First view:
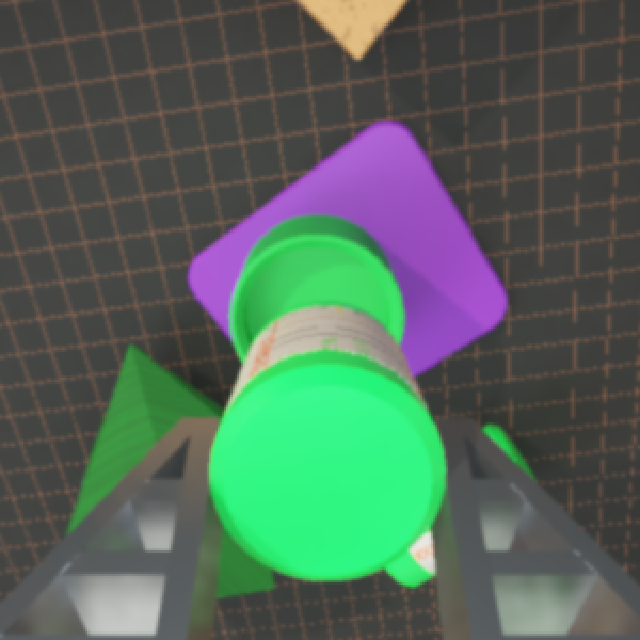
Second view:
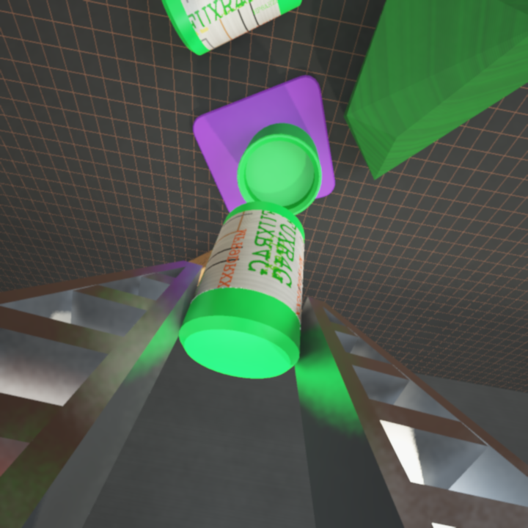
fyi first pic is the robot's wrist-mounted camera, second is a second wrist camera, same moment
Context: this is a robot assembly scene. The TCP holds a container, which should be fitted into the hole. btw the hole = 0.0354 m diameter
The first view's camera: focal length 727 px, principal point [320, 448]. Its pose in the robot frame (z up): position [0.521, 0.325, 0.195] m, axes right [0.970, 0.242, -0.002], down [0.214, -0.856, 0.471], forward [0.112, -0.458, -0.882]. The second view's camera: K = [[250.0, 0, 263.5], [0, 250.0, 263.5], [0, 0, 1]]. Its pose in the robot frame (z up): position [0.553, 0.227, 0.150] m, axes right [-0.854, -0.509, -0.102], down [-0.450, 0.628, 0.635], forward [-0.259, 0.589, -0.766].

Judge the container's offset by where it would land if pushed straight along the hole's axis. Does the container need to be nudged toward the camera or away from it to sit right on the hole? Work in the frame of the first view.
Away from it

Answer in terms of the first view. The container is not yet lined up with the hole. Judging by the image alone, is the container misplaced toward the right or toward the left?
Toward the right

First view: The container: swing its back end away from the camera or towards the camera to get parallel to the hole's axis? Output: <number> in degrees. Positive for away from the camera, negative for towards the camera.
7

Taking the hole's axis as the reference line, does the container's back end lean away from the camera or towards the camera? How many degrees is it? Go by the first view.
Towards, 7 degrees
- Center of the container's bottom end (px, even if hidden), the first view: [325, 379]
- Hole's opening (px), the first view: [317, 323]
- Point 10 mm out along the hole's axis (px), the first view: [316, 337]
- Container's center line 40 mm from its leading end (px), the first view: [327, 463]
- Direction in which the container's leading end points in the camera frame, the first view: [0.00, -0.37, 0.93]
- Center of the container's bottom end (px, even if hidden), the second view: [263, 233]
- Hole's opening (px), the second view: [278, 180]
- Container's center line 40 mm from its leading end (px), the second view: [242, 330]
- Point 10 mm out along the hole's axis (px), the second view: [277, 188]
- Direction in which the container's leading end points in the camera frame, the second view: [0.14, -0.71, 0.69]
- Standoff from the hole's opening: 43.6 mm
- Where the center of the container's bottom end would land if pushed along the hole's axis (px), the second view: [272, 186]
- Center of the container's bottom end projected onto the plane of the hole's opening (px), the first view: [324, 308]
